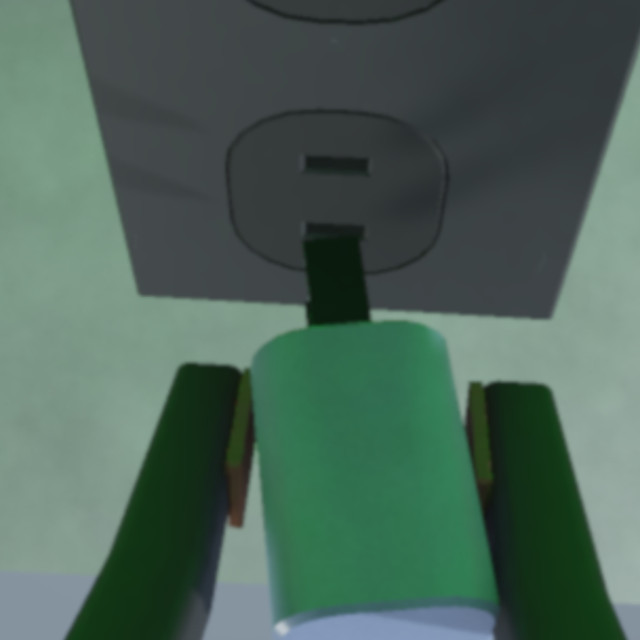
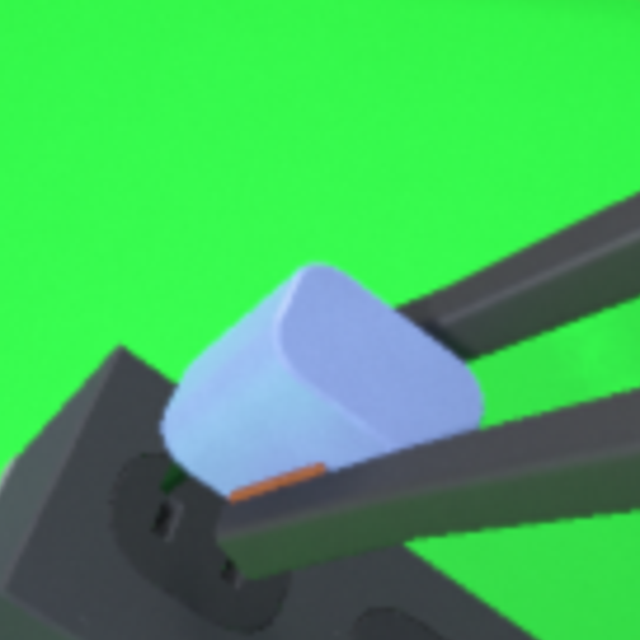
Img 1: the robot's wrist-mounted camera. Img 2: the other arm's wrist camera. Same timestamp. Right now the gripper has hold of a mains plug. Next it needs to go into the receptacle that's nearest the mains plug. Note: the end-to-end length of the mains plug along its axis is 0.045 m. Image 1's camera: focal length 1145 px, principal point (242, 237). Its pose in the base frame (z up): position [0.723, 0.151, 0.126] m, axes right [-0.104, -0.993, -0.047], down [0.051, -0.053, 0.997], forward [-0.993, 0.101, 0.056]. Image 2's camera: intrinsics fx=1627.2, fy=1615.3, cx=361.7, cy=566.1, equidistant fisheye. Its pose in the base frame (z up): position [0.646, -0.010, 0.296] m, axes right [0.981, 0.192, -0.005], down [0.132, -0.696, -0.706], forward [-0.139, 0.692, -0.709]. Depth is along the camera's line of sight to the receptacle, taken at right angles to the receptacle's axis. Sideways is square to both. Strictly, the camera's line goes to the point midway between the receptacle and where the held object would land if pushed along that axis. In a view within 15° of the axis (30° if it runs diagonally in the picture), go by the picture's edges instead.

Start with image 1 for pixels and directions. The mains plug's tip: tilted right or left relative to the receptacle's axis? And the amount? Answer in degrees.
9.6 degrees left
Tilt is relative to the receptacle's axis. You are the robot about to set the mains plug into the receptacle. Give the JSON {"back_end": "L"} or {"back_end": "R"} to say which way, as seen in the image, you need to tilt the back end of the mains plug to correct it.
{"back_end": "L"}
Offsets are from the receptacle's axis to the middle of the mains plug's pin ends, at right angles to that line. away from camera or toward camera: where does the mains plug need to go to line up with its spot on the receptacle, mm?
toward camera, 4.3 mm
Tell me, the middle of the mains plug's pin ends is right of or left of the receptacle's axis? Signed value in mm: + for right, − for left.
0.0
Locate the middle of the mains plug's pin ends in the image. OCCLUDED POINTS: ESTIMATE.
(330, 271)
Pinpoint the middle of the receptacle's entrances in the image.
(335, 200)
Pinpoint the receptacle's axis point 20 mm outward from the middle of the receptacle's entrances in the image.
(325, 348)
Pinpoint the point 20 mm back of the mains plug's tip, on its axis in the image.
(351, 425)
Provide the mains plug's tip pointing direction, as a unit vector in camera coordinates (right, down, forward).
[-0.07, -0.80, 0.59]
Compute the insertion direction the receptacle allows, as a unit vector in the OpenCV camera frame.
[0.10, -0.81, 0.57]
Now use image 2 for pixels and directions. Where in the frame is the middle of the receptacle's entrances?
(201, 541)
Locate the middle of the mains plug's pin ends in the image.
(204, 500)
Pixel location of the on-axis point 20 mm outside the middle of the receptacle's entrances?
(278, 473)
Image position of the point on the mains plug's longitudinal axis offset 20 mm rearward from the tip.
(278, 446)
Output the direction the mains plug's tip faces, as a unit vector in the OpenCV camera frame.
[-0.57, 0.34, 0.74]
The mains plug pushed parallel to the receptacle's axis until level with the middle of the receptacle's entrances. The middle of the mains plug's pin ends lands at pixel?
(178, 524)
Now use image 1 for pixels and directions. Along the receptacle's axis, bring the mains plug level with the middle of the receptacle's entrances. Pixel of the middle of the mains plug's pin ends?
(333, 221)
